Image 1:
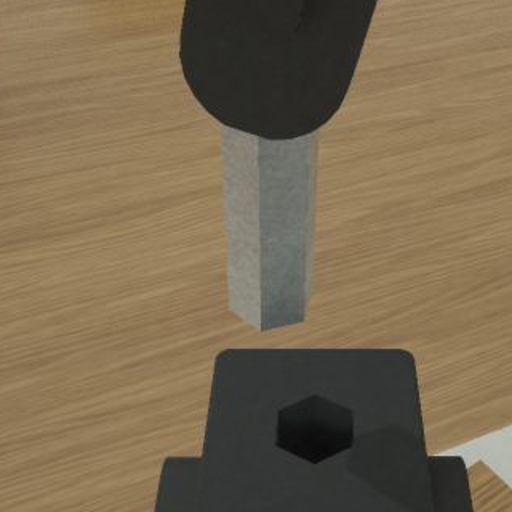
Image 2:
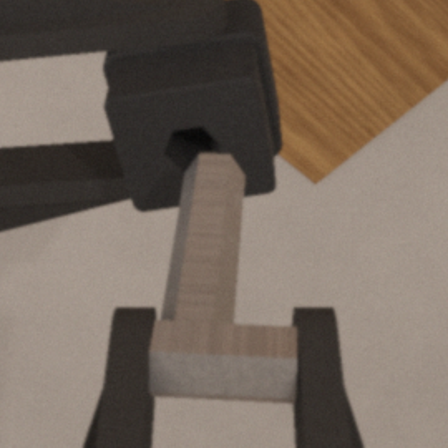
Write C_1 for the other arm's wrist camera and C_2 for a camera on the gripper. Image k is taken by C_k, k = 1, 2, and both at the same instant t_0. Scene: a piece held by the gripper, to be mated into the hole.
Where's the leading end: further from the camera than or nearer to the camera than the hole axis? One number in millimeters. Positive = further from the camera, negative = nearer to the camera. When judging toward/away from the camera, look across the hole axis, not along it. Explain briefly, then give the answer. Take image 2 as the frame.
Image 2: leading end at (215,172), hole at (192,149)
Image 1: leading end at (271,303), hole at (314,427)
Let g be the gap along the axis, d the offset away from image 2's camera, and s the offset to the right in image 2
s ≈ 3.3 mm
In image 2 it looks 2.8 mm out along the axis: 0.58 g + 0.81 d - 0.02 s = 2.8
In image 1 it looks 11.0 mm out along the axis: 0.65 g - 0.17 d + 0.74 s = 11.0
Solving: g = 11.9 mm, d = -5.0 mm
So: -5.0
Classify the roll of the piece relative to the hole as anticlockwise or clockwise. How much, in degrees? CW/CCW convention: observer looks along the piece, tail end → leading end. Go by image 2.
11° clockwise
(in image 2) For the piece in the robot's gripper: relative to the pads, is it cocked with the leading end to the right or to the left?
right
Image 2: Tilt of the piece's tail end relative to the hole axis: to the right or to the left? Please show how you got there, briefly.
Leading end at (215,172)
30 mm back along its center line: (192,358)
If it were straight, that would be at (211,351)
The difference has a component of 18.2 px to the left
At about 9.79 px/mm, that's 18.2 / 9.79 = 1.9 mm
Its tail end leans asin(1.9 / 30) = 4° that way, so its leading end points to the right
So: left
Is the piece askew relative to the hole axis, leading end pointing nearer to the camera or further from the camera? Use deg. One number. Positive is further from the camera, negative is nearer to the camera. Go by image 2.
-2
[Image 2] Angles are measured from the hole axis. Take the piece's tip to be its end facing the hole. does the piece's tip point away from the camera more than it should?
no
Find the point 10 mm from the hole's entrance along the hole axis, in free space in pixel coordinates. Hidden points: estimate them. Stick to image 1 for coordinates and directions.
(315,352)
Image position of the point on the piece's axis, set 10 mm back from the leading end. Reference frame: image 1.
(271,220)
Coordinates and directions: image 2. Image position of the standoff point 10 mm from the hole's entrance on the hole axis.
(189,192)
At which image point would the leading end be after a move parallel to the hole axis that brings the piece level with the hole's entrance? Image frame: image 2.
(216,122)
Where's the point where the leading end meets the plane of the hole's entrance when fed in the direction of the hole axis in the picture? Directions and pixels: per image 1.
(274,393)
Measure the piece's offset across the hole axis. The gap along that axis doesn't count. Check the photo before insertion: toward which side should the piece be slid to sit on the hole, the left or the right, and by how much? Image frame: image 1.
The right, 3.9 mm
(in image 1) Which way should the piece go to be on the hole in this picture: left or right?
right
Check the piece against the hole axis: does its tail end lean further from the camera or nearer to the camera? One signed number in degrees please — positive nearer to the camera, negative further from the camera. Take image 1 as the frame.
4
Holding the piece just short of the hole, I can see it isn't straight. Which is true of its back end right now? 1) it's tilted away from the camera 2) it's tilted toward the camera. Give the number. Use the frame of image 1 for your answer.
2
